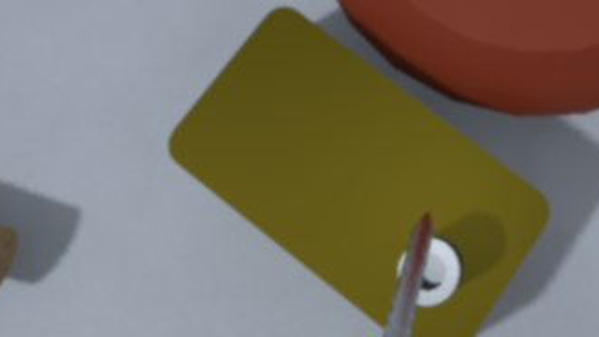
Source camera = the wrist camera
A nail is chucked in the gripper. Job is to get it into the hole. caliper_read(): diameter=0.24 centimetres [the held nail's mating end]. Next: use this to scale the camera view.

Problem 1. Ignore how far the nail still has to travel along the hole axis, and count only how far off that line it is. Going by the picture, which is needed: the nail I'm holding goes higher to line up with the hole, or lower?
lower
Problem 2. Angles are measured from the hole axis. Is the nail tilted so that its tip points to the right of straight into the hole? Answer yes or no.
yes
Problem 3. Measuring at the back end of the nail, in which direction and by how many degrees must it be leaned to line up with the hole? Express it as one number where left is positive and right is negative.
-3.4°
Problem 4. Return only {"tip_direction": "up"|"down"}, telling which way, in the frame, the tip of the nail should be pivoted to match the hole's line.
{"tip_direction": "down"}
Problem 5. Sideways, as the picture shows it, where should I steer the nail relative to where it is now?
Further left
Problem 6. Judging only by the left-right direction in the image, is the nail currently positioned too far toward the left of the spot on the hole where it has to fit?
No
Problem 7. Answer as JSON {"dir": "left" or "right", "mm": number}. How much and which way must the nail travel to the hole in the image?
{"dir": "left", "mm": 1.9}
